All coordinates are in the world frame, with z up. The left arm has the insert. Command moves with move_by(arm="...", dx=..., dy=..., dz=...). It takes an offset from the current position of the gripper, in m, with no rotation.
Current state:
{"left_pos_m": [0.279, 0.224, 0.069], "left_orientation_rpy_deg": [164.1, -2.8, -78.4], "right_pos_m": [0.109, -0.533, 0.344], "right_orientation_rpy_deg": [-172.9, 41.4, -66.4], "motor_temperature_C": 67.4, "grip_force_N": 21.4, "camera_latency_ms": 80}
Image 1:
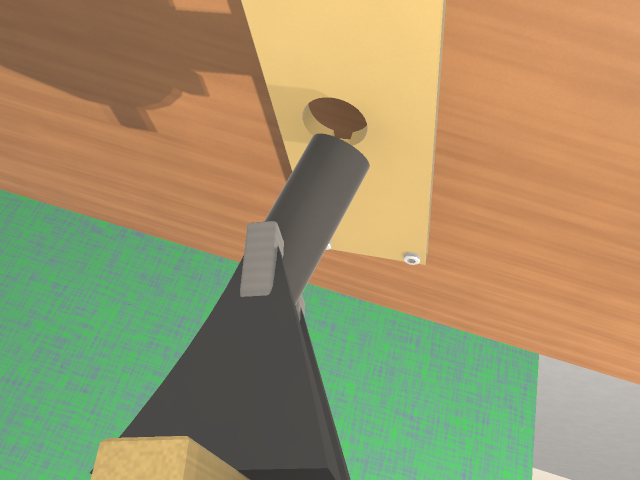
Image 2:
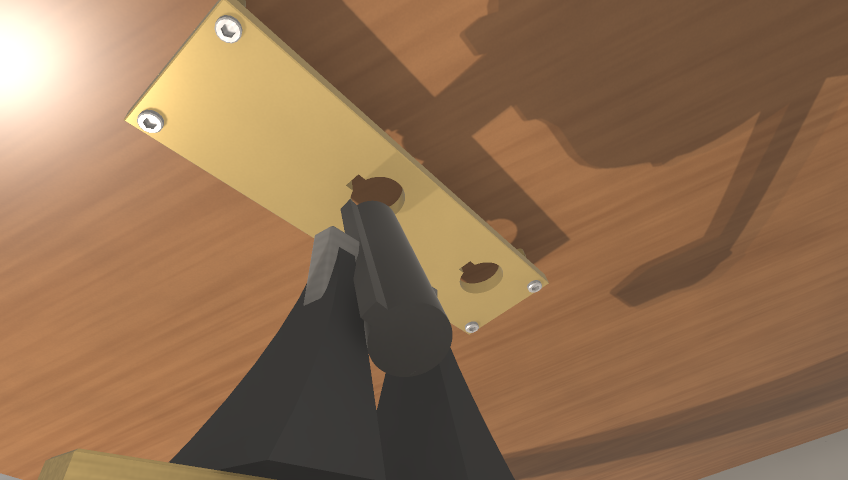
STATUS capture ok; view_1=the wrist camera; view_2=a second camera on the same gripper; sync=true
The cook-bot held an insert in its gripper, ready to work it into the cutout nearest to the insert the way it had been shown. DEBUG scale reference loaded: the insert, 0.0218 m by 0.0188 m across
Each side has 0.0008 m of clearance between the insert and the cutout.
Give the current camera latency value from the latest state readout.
80 ms

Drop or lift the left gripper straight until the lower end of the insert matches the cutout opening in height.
move_by(arm="left", dx=0.000, dy=0.000, dz=-0.011)

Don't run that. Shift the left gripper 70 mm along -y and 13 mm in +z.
move_by(arm="left", dx=0.000, dy=-0.070, dz=0.013)
